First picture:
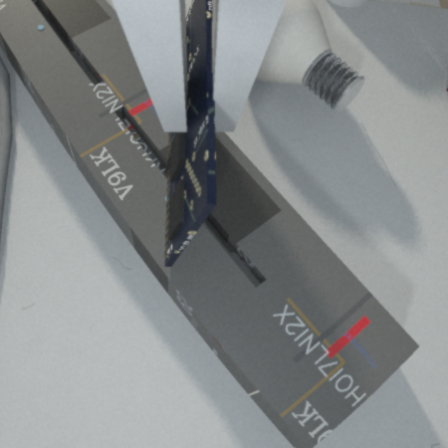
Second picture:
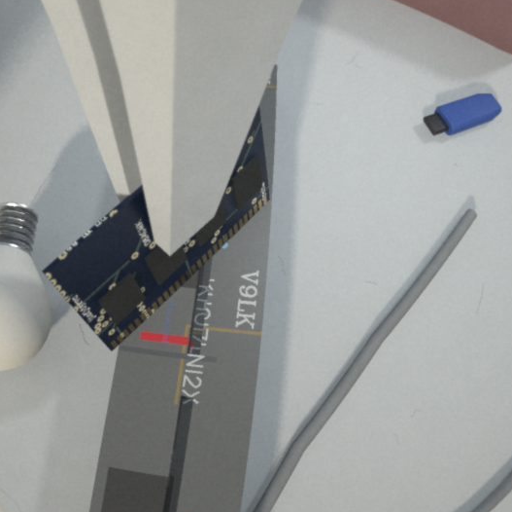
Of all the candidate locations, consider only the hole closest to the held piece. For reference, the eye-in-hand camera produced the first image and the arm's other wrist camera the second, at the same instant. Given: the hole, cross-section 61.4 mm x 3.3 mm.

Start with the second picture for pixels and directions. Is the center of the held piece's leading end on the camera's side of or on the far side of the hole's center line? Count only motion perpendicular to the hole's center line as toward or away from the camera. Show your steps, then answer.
The second picture: lower end at (193, 271), hole at (208, 243)
The first picture: lower end at (171, 154), hole at (183, 190)
Let g be the gap along the axis, d the offset away from the second picture's camera, and s the offset to the right in the second picture
s ≈ -4.7 mm
In the second picture it looks -6.8 mm out along the axis: 0.41 g + 0.91 d + 0.04 s = -6.8
In the first picture it looks 8.9 mm out along the axis: 0.44 g - 0.55 d - 0.71 s = 8.9
Solving: g = 2.3 mm, d = -8.3 mm
=> Camera's side

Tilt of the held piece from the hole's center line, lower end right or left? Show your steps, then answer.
Lower end at (193, 271)
10 mm back along its center line: (186, 251)
If it were straight, that would be at (191, 256)
The difference has a component of 4.0 px left
At about 4.08 px/mm, that's 4.0 / 4.08 = 1.0 mm
Its upper end leans asin(1.0 / 10) = 6° that way, so its lower end points right
=> Right

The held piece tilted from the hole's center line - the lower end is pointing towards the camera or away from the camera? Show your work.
If it were straight, the held piece would be seen about 21° from end-on
It's seen about 31° from end-on
Its upper end leans 31 - 21 = 10° away from the camera, so its lower end points towards the camera
=> Towards

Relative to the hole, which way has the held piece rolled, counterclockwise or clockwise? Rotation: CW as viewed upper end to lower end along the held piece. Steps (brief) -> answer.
Across its lower end, its midline runs from (112, 347) to (265, 200)
Matched to the hole, that would run from (175, 376) to (207, 184)
So it's rolled about 37° clockwise
=> Clockwise
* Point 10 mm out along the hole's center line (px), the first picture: (184, 171)
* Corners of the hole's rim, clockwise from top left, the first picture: (113, 111), (123, 105), (266, 279), (256, 287)
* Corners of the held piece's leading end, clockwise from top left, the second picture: (110, 345), (263, 199), (267, 202), (114, 349)
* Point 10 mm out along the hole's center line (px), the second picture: (206, 228)
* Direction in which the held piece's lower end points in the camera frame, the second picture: [0.22, 0.60, 0.77]
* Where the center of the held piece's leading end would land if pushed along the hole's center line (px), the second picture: (194, 274)
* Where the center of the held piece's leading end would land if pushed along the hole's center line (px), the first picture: (171, 159)

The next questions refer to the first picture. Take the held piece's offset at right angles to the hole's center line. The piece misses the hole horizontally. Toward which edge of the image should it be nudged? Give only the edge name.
right
